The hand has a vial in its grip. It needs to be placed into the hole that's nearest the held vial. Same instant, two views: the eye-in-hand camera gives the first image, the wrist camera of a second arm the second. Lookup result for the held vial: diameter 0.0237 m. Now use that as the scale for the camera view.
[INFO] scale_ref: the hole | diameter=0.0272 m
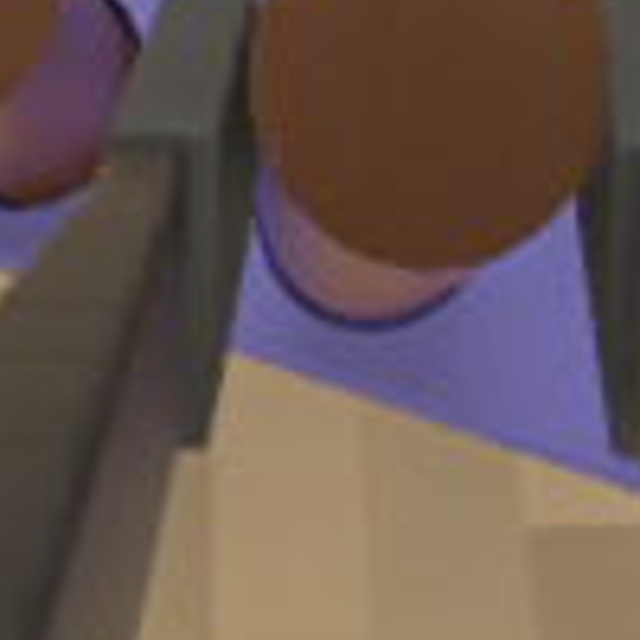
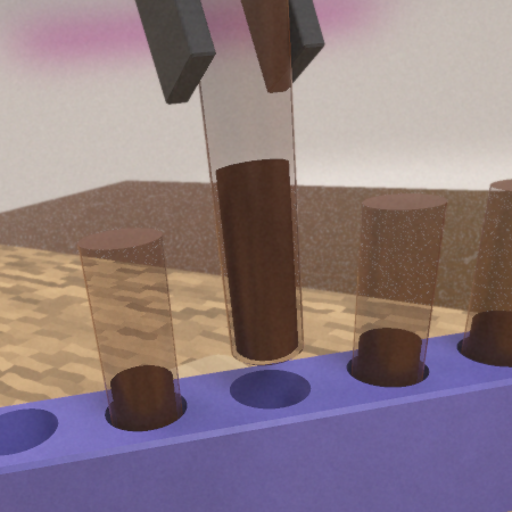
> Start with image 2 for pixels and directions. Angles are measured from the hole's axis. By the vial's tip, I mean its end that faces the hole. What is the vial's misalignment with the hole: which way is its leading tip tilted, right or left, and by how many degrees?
Right, 3 degrees

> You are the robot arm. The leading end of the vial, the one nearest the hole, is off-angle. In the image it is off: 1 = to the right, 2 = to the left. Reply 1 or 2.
1
